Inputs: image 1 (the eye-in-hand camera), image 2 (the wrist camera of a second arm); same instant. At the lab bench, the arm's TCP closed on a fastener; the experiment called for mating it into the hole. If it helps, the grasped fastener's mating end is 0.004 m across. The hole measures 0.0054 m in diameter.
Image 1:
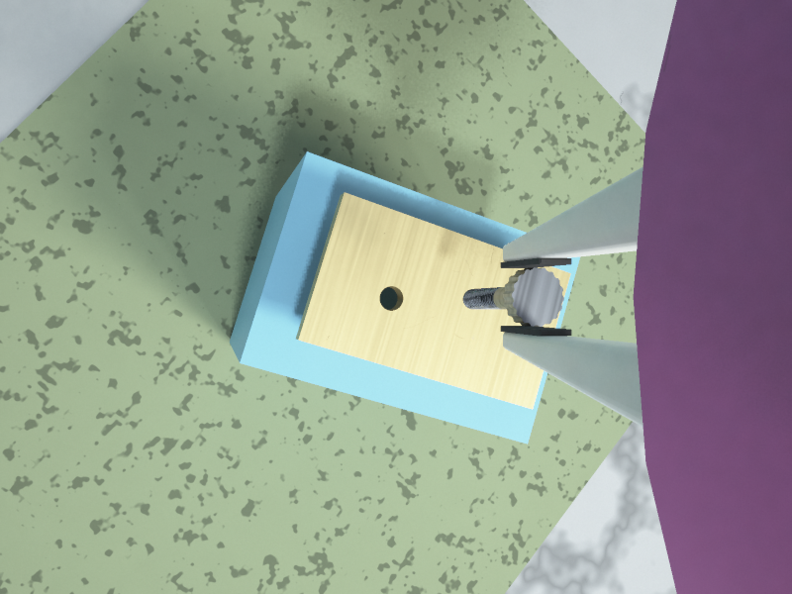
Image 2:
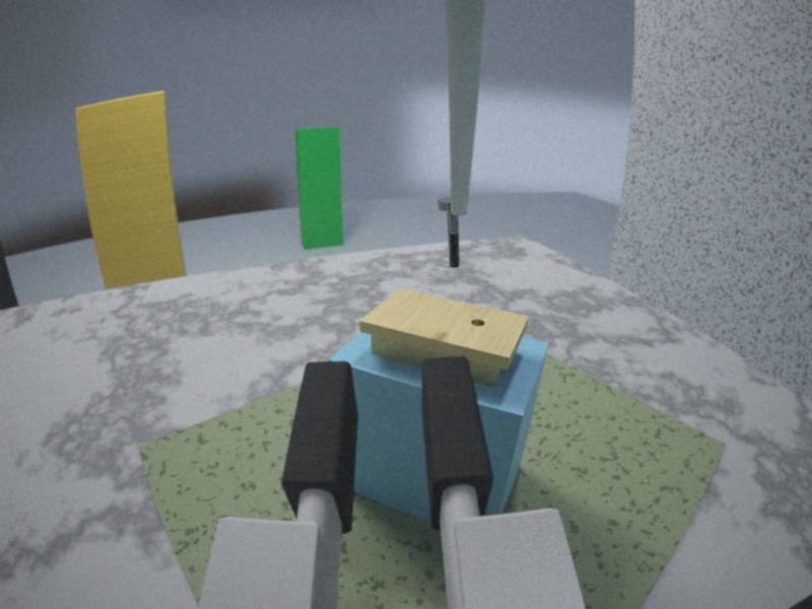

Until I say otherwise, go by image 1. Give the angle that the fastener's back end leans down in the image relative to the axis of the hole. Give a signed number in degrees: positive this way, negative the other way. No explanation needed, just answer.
-1
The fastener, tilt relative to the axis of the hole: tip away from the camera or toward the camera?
Toward
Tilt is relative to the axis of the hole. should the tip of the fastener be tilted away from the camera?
yes
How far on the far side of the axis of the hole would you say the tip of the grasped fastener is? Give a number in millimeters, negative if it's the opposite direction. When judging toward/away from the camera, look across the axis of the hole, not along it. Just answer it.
+10
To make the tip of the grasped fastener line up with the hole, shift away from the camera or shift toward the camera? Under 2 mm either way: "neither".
Toward
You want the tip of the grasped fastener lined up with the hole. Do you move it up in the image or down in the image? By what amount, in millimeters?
0 mm
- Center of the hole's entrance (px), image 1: x=391, y=298
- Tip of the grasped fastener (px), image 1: x=471, y=299
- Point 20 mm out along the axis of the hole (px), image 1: x=418, y=298
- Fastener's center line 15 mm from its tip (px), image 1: x=510, y=297
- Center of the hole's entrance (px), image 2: x=477, y=322
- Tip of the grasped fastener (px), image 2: x=454, y=266
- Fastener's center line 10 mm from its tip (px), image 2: x=453, y=239
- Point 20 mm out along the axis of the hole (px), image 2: x=482, y=272
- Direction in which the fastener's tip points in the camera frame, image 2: [0.07, 0.89, 0.44]
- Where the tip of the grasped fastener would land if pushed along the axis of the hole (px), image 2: x=450, y=320
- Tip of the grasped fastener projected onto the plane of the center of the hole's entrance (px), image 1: x=435, y=298
